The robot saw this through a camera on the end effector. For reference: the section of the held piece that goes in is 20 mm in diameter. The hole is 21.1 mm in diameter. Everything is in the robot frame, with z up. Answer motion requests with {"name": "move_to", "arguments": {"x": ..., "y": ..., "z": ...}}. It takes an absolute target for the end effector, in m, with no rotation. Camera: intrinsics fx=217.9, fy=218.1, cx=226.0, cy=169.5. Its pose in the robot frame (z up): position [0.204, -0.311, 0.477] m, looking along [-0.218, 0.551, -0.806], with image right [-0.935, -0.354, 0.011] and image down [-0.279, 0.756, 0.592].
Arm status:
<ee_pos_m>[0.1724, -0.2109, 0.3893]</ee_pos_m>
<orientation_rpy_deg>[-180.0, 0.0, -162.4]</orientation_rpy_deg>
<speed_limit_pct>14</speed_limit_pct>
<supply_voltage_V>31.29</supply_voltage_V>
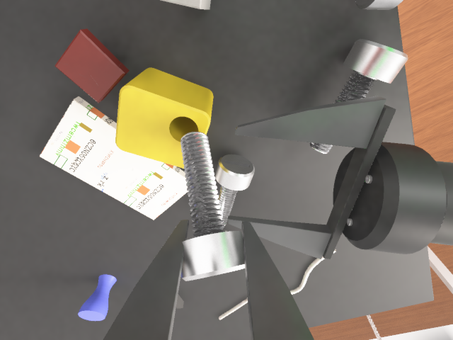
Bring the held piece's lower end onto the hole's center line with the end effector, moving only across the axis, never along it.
{"name": "move_to", "arguments": {"x": 0.1810, "y": -0.2125, "z": 0.3893}}
